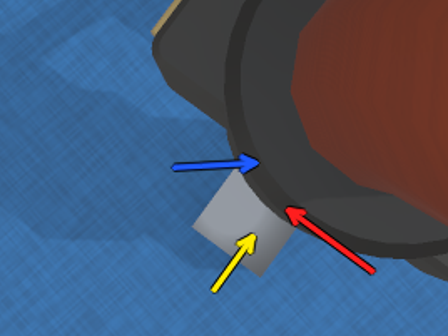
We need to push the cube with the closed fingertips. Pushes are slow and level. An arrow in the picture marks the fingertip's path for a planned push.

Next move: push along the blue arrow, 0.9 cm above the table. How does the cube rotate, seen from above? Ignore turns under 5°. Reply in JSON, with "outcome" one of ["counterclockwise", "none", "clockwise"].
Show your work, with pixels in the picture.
The push goes from [174, 167] to [255, 163].
In the picture, it goes mostly right.
The center of mass is at [249, 216].
The push's line passes above the center of mass.
Pushing right, above the center of mass, turns it clockwise.
Answer: {"outcome": "clockwise"}
